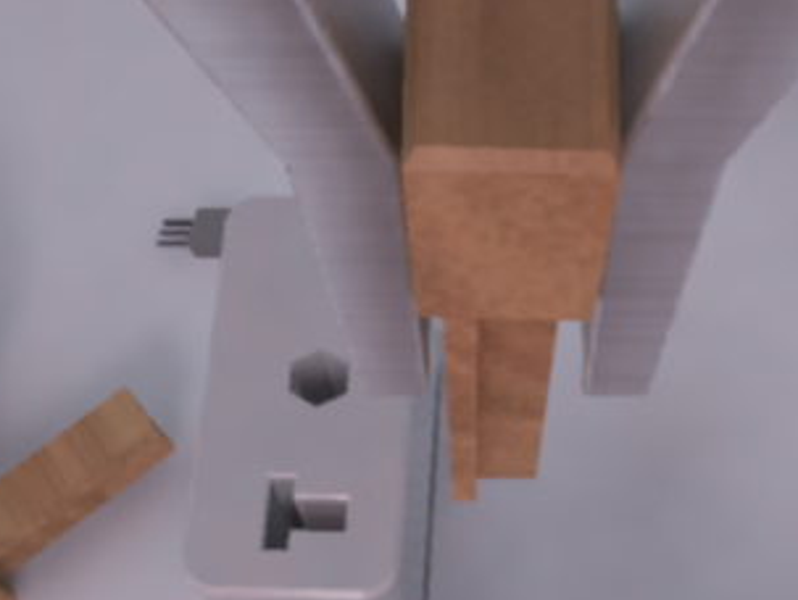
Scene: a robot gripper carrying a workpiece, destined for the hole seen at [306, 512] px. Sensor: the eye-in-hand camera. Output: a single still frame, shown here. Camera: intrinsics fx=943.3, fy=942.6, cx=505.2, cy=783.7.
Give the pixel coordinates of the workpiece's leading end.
x=494, y=463
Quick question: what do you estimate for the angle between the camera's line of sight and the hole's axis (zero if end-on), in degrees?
32
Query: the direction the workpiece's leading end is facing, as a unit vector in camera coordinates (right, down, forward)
[-0.03, 0.14, 0.99]
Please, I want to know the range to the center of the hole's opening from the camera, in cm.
14.2 cm
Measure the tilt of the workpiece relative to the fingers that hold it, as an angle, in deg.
6
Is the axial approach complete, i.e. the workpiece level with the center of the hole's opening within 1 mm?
No
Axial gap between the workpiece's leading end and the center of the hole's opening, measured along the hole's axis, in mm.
9.2 mm
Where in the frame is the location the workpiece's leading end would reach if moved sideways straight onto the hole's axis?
x=291, y=476
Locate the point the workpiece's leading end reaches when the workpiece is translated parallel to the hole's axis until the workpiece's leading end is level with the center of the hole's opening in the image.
x=495, y=500
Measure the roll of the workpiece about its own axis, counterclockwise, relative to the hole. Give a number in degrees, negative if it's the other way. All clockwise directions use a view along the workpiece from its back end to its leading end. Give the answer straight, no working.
2
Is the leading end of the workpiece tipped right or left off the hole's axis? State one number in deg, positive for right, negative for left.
-1
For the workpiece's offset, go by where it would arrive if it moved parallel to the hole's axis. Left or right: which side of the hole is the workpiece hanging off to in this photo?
right
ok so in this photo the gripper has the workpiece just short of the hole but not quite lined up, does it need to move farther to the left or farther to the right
farther to the left
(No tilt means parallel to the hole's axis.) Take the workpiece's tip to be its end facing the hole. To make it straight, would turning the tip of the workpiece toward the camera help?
Yes
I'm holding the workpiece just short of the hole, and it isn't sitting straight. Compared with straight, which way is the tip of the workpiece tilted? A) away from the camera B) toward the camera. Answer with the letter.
A
